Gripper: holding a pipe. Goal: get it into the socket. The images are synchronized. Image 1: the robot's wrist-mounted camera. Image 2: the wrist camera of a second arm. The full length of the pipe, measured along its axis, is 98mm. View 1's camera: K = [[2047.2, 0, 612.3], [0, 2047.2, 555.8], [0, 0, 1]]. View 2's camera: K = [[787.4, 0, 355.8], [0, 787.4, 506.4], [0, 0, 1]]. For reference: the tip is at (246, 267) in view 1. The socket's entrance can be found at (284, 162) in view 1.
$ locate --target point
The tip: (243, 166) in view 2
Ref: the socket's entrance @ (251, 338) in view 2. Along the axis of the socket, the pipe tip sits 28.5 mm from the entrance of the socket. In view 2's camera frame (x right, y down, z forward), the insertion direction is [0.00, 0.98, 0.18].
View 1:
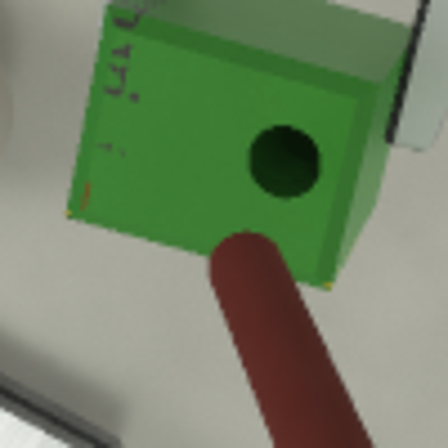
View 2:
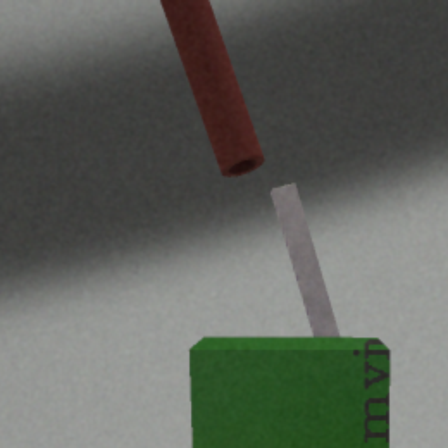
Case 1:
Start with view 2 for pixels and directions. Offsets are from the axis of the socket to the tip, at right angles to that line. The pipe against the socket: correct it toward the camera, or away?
toward the camera

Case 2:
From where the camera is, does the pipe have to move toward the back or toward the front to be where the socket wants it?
front

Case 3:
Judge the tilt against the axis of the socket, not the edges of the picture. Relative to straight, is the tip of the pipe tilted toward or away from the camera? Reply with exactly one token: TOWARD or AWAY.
TOWARD

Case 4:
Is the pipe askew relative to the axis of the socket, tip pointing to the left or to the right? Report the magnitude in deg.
19° right

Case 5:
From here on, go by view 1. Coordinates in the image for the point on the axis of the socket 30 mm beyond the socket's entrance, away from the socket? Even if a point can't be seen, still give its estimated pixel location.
(239, 217)

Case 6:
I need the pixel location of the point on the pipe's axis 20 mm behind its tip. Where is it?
(280, 346)

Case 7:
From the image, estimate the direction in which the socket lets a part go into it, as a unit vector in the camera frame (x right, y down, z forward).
[0.00, -0.36, 0.93]

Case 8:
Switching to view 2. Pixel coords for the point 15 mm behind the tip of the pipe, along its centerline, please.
(211, 77)

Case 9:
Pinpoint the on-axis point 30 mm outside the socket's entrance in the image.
(247, 148)

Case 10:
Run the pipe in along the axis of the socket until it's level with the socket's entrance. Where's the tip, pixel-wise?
(246, 339)

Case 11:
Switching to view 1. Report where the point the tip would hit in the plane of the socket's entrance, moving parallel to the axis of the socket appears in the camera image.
(287, 209)

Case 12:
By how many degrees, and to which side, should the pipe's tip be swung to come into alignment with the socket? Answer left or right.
18 degrees, right
